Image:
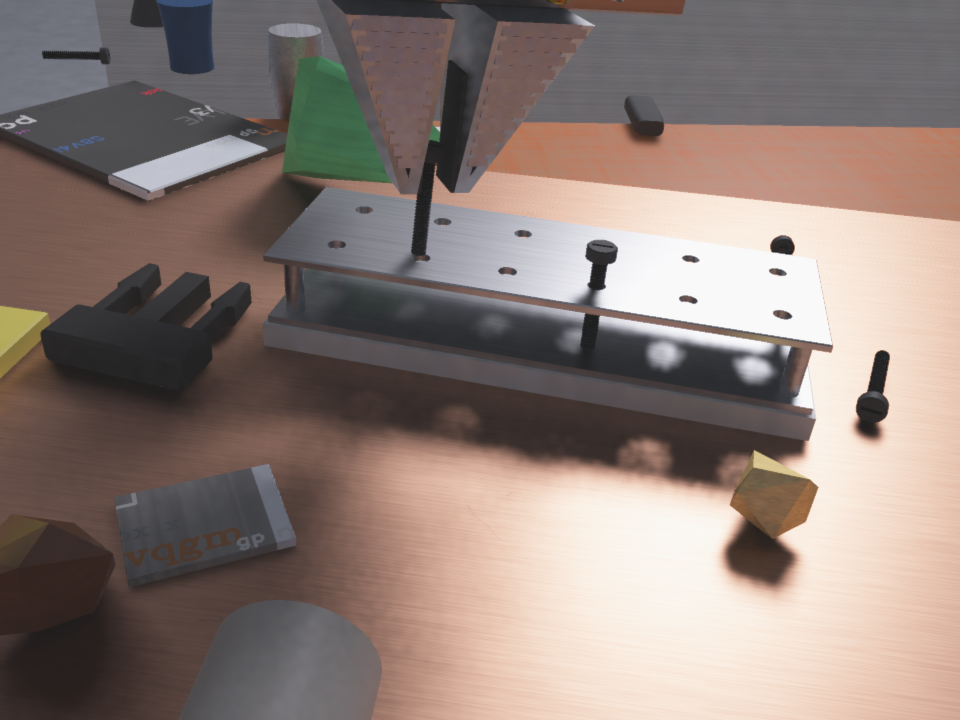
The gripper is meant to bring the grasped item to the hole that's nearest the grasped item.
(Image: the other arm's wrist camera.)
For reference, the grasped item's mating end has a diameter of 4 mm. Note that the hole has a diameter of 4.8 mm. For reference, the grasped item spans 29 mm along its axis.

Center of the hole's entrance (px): x=421, y=257
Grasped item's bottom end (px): x=418, y=252
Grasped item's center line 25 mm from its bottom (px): x=428, y=159
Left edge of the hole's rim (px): x=411, y=257
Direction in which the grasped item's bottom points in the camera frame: [-0.13, 0.84, 0.53]
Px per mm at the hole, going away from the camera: 1.8
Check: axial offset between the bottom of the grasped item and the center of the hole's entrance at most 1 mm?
Yes
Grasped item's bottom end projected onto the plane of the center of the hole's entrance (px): x=418, y=253
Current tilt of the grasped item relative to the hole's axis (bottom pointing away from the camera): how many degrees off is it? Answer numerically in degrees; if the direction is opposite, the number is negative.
-1
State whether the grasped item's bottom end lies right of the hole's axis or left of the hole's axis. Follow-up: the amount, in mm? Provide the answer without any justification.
Left, 1 mm
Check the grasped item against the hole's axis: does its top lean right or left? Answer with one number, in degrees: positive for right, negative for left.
4
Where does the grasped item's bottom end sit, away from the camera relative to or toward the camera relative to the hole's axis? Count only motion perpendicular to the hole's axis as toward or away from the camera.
Away
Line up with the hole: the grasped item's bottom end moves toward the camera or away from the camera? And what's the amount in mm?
Toward, 2 mm
